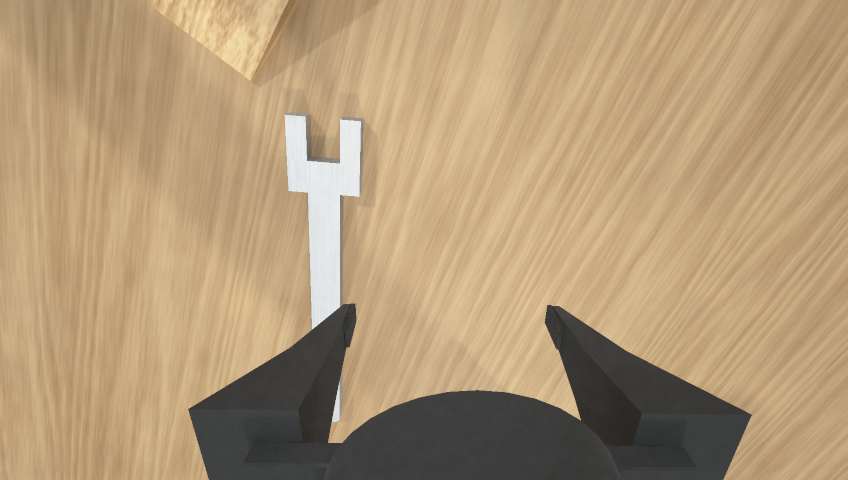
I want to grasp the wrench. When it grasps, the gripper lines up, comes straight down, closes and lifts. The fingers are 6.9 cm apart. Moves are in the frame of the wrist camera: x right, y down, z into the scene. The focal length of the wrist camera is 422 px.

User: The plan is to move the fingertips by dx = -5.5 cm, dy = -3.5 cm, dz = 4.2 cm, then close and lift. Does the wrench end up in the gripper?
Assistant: Yes.
